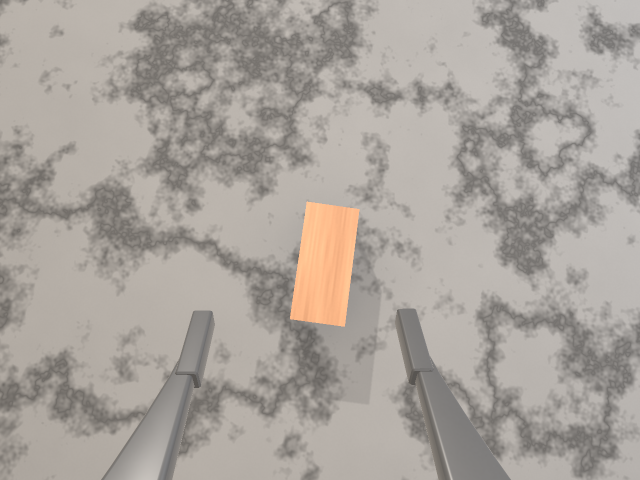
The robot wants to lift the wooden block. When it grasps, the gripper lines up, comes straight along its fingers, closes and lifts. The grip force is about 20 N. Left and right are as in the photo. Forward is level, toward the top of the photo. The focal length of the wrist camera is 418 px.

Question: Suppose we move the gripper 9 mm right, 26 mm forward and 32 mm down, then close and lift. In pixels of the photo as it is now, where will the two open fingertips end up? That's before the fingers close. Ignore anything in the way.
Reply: [255, 249] and [398, 248]

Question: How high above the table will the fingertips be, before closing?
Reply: 28 mm

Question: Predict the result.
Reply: The fingers miss it, and close on air.

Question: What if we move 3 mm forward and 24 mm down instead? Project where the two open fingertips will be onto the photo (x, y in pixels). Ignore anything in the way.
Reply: [228, 306] and [382, 305]

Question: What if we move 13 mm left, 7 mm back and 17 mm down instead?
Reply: [185, 335] and [349, 333]

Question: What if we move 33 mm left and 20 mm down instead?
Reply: [134, 315] and [295, 314]

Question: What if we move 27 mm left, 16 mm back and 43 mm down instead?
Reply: [170, 353] and [312, 351]

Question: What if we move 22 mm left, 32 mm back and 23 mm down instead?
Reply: [162, 405] and [325, 403]
